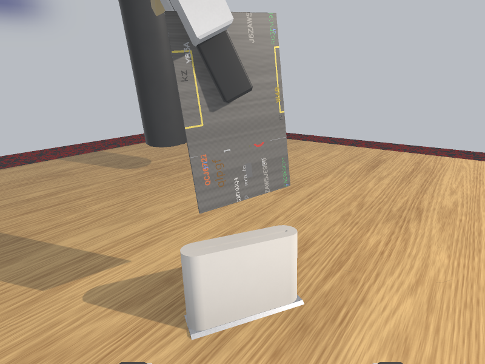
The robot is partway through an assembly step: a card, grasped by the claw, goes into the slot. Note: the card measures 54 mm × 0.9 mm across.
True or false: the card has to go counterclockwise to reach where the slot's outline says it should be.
False.

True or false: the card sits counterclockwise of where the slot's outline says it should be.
True.

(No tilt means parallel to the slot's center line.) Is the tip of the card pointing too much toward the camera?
No

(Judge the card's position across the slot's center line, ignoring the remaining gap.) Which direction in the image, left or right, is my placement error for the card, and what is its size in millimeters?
Right, 3.3 mm

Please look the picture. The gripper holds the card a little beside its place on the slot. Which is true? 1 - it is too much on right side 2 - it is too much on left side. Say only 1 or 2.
1

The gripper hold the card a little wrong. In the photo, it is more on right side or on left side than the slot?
Right side

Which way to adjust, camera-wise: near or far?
Far.

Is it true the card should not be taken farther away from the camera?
No

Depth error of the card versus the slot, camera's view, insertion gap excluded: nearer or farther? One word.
nearer

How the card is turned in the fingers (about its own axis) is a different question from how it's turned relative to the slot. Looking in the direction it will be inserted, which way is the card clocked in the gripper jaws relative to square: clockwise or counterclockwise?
Counterclockwise

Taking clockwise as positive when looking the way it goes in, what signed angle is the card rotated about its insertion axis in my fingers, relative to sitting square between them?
-15°

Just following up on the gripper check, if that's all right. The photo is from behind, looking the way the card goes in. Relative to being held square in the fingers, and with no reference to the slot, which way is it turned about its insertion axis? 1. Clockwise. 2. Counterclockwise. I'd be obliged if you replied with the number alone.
2

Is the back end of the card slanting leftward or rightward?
It slants leftward.

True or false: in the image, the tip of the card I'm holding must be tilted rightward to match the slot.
False

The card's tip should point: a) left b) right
a
